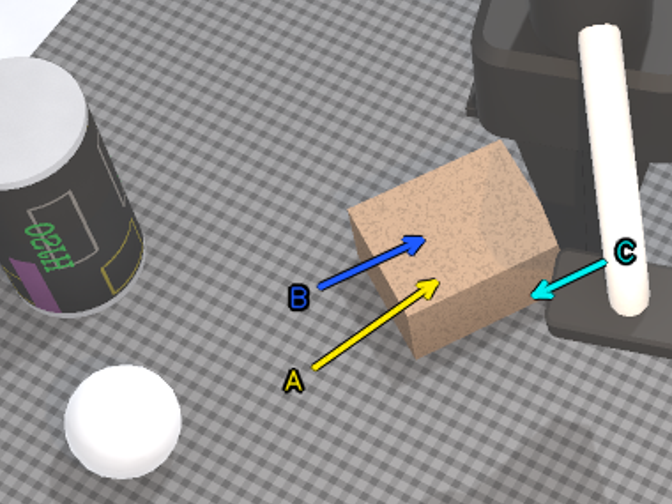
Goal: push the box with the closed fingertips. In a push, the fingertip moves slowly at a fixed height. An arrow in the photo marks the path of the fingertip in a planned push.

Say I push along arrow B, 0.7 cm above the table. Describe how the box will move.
It slides, and turns clockwise by about 30° (seen from above).
